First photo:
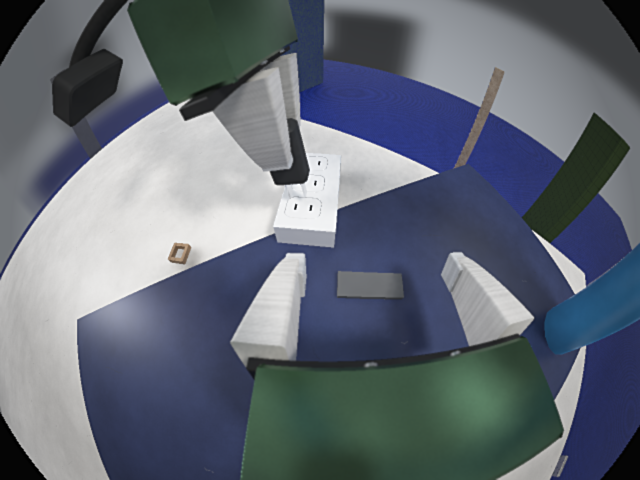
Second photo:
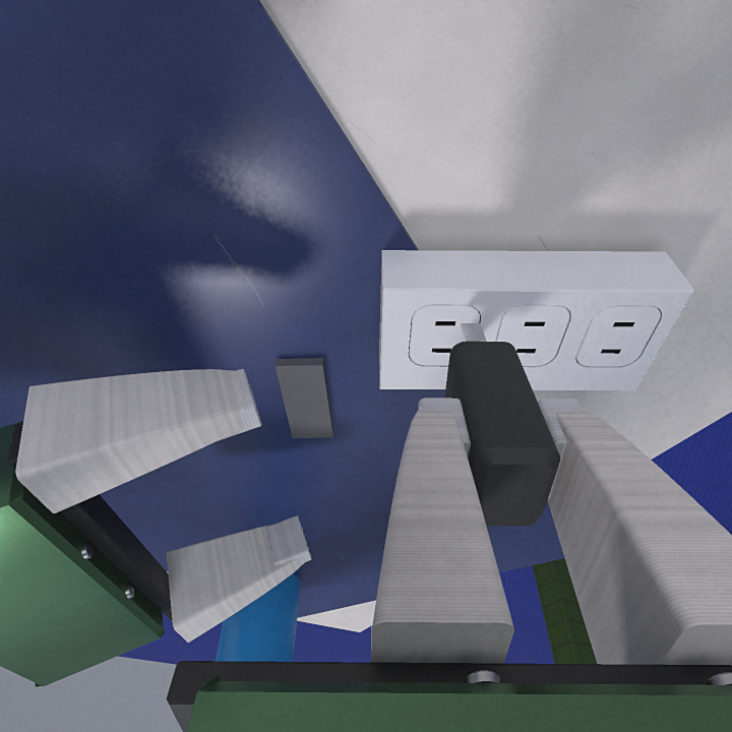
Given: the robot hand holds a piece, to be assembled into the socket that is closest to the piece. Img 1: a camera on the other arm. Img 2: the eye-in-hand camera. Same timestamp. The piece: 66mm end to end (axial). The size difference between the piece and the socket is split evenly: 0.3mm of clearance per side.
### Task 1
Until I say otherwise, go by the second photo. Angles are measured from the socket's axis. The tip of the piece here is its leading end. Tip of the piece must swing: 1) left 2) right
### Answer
2
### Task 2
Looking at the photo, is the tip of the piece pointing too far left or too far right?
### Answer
It's pointing too far left.
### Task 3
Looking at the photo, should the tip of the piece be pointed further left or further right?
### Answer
It should be pointed further right.
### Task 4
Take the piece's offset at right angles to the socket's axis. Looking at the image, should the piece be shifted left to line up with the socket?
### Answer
Yes
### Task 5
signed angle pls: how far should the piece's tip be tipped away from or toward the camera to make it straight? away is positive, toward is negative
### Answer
-9°
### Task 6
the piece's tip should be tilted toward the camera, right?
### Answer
yes
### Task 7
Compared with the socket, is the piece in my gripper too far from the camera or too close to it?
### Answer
It's too close to the camera.
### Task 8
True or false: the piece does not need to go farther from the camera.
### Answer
False
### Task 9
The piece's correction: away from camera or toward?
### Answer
Away from the camera.
